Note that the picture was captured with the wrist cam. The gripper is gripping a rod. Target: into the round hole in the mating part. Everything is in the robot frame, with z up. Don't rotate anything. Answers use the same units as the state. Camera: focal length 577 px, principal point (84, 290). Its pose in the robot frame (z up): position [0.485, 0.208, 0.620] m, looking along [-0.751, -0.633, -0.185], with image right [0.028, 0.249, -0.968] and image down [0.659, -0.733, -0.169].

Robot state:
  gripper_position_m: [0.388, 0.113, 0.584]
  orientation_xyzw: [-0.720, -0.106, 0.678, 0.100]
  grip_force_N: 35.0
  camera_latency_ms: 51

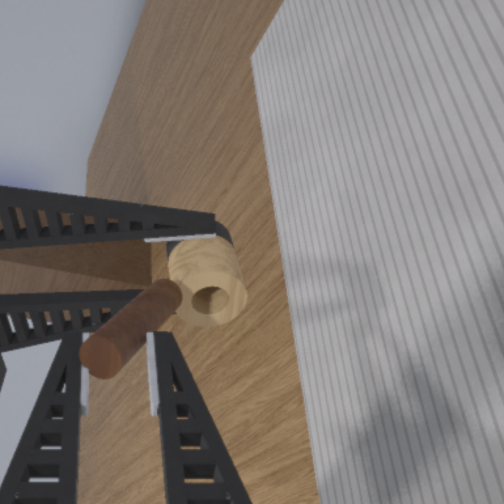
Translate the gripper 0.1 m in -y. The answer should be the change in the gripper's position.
[0.000, -0.100, 0.000]
